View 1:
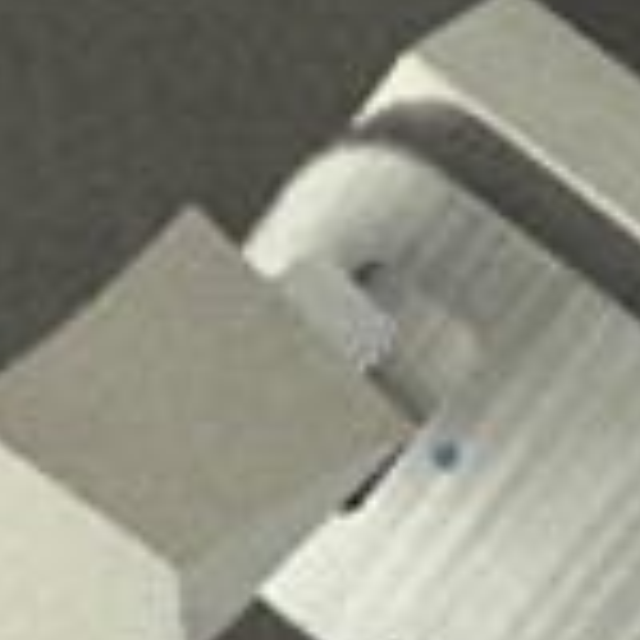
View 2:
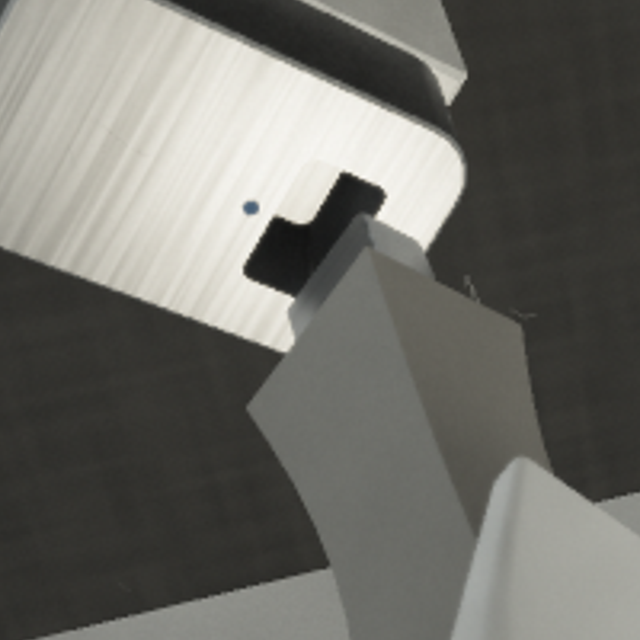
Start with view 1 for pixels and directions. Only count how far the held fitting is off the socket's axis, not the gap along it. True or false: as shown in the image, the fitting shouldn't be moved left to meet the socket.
True

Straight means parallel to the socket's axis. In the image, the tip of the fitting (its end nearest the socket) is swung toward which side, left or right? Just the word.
right

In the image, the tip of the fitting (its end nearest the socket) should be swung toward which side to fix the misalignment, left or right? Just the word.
left

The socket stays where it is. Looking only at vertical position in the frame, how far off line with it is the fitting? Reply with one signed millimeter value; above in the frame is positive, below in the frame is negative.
+3.4 mm

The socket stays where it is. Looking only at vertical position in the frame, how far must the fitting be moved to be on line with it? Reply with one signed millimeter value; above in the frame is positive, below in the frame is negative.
-3.4 mm

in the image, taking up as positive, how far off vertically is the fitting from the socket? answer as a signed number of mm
+3.4 mm

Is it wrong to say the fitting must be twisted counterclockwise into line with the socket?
No

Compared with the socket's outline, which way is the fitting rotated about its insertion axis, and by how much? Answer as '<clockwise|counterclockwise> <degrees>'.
clockwise 6
